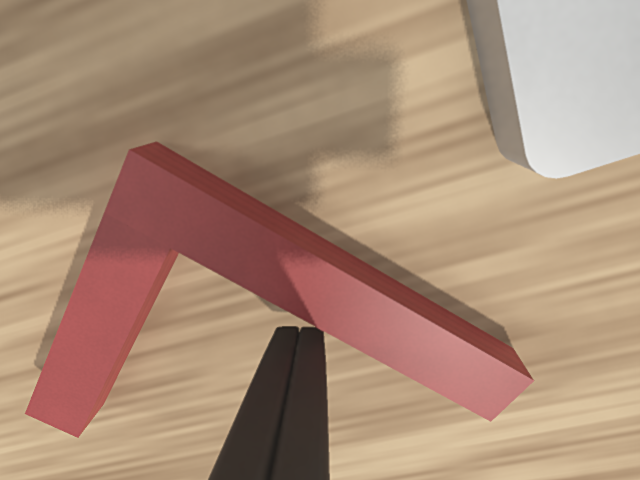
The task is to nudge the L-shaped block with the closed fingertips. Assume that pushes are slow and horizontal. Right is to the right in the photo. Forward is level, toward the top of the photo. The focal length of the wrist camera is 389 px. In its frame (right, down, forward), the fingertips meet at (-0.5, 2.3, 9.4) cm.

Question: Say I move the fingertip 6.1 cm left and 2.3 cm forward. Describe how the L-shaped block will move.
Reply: It slides along with almost no turn.

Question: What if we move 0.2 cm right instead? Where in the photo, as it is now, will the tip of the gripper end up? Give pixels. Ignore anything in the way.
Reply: (307, 333)

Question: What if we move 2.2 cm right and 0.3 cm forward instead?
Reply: (394, 324)
